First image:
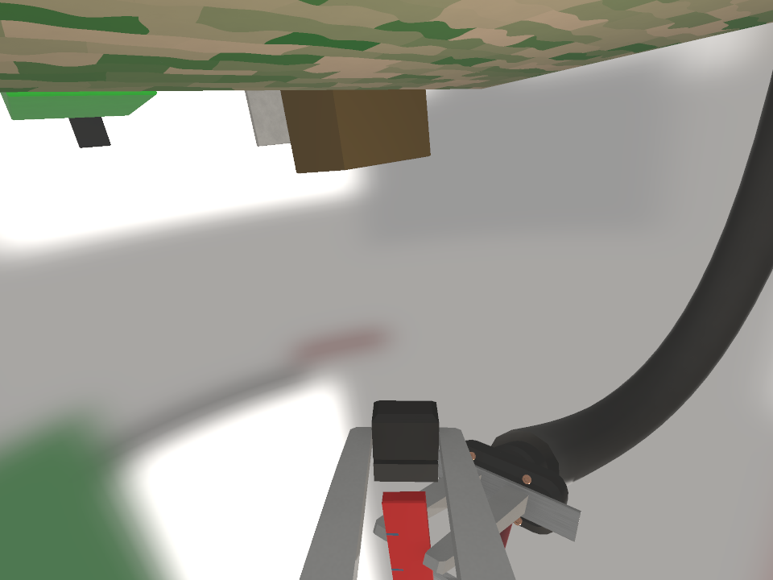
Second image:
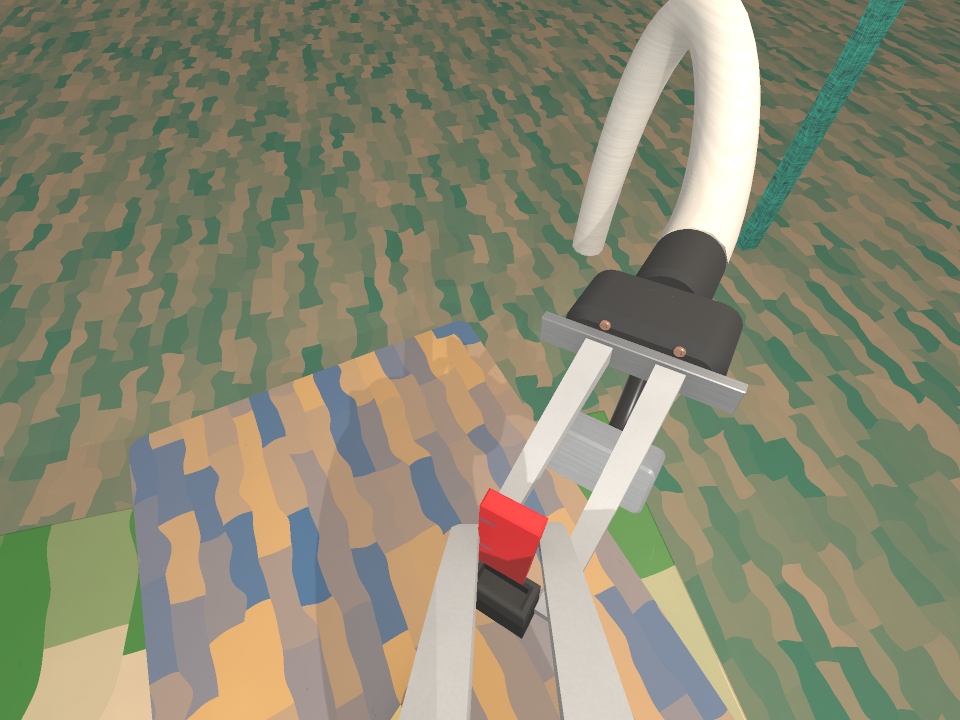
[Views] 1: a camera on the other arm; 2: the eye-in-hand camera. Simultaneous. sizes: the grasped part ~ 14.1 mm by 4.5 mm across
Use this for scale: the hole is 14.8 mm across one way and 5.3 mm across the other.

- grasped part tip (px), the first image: [403, 496]
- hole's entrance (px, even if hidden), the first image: [405, 470]
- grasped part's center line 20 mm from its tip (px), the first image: [409, 541]
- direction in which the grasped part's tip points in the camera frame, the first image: [-0.11, -0.94, -0.32]
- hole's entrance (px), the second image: [501, 583]
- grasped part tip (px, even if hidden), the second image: [502, 564]
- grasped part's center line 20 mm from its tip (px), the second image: [507, 539]
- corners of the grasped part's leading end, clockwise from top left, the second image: [484, 546], [527, 570], [521, 582], [478, 558]
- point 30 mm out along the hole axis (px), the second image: [500, 542]
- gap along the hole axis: 9 mm
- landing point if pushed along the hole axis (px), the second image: [502, 574]
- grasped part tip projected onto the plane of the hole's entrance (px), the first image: [403, 475]

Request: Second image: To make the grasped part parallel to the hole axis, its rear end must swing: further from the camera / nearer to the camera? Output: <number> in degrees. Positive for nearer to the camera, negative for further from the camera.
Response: -2.9

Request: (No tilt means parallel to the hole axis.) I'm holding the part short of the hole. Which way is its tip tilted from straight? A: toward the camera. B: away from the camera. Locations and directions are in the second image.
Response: B

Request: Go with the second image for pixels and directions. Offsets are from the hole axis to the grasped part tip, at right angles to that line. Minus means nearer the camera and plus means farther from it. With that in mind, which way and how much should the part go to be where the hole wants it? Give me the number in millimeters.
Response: -2 mm

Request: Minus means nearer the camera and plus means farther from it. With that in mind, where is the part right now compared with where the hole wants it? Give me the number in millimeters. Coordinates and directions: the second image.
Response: +2 mm

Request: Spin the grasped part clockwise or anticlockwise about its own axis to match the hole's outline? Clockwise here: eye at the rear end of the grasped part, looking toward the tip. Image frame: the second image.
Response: clockwise

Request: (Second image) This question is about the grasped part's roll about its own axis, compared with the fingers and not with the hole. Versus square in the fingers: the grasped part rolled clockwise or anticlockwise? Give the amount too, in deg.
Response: 28.4 degrees clockwise

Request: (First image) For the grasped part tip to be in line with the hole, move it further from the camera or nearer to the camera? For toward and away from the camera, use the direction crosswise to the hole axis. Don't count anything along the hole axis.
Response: further

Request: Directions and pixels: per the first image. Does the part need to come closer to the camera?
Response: No.

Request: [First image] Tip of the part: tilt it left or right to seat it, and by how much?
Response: Right by 4.8°

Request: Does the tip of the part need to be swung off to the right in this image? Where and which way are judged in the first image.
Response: Yes.
